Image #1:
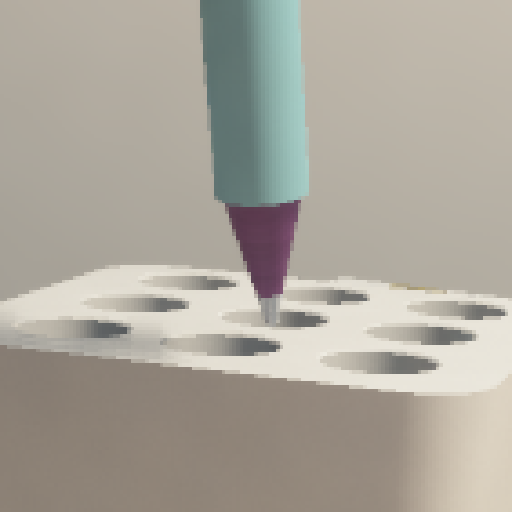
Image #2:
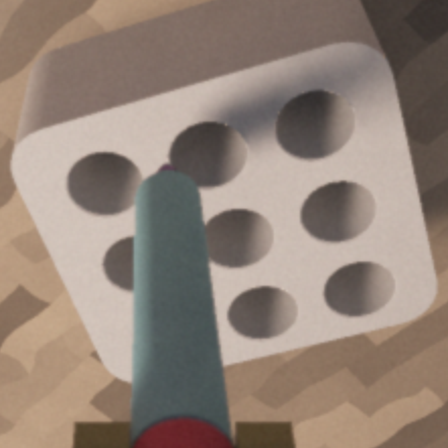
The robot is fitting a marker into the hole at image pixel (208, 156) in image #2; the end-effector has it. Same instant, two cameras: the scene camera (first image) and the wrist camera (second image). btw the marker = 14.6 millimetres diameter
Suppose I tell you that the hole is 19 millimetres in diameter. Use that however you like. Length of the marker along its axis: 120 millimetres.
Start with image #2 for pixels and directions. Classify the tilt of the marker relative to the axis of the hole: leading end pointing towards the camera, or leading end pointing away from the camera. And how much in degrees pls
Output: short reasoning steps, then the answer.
If it were straight, the marker would be seen about 32° from end-on
It's seen about 22° from end-on
Its tail end leans 32 - 22 = 10° towards the camera, so its leading end points away from the camera
Answer: Away, 10 deg
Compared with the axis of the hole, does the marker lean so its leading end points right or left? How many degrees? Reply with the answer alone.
Left, 1 deg
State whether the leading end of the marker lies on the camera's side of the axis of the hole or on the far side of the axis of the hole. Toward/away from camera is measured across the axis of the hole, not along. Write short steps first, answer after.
Image #2: leading end at (166, 164), hole at (208, 156)
Image #1: leading end at (271, 324), hole at (221, 343)
Let g be the gap along the axis, d the offset away from image #2's camera, and s the offset to the right in image #2
s ≈ -10.3 mm
In image #2 it looks 0.9 mm out along the axis: 0.53 g + 0.85 d + 0.03 s = 0.9
In image #1 it looks 3.2 mm out along the axis: 0.98 g + 0.16 d + 0.11 s = 3.2
Solving: g = 4.7 mm, d = -1.5 mm
Answer: Camera's side
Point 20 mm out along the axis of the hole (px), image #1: (226, 219)
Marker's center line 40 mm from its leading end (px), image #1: (253, 68)
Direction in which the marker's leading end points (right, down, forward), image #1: [0.06, 0.88, 0.46]
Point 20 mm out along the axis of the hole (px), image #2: (213, 202)
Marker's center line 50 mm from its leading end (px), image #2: (171, 262)
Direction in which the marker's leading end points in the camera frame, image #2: [0.00, -0.41, 0.91]
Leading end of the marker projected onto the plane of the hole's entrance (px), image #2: (165, 154)
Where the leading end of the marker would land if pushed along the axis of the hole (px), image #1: (270, 353)
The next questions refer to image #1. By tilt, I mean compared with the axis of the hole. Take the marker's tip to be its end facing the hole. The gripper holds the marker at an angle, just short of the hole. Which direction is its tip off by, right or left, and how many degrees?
Right, 6 degrees
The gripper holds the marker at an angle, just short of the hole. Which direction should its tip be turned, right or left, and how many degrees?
Left, 6 degrees
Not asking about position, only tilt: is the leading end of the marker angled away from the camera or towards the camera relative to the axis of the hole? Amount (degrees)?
Away, 8 deg
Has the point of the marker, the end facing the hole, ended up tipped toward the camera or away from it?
Away from it
